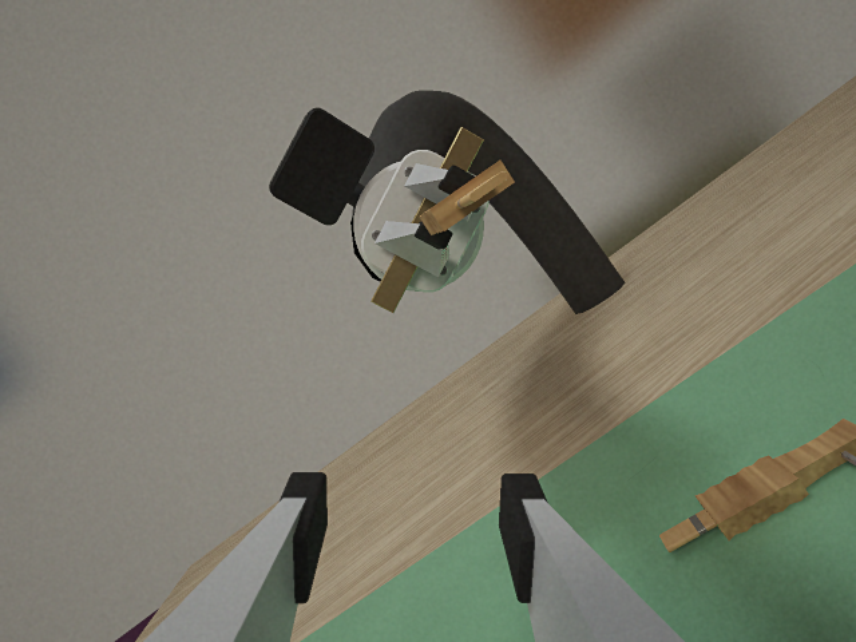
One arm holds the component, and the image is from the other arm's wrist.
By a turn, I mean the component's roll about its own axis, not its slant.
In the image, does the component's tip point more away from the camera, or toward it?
Toward
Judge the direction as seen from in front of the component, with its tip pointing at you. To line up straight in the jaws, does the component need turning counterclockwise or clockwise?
Counterclockwise
